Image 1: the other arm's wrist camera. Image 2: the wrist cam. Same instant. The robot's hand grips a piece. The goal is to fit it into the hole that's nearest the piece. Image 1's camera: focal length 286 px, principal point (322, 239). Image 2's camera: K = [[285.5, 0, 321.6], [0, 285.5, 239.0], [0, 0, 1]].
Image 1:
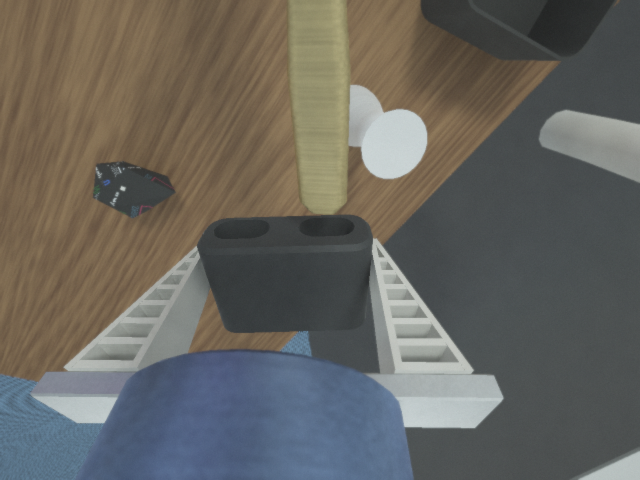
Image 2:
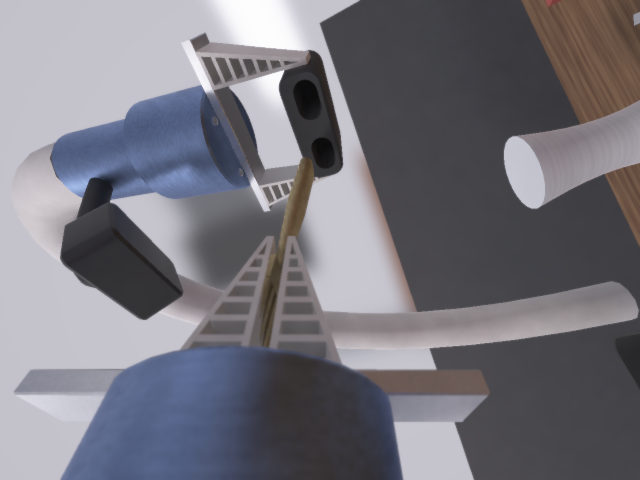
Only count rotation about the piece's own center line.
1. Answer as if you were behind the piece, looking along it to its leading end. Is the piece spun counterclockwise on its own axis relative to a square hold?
yes

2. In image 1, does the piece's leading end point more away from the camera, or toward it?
away

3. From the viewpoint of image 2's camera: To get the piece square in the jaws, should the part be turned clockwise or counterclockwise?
clockwise

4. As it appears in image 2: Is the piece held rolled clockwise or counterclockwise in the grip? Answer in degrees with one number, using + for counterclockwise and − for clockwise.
6.4

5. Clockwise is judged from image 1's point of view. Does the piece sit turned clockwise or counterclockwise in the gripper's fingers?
counterclockwise
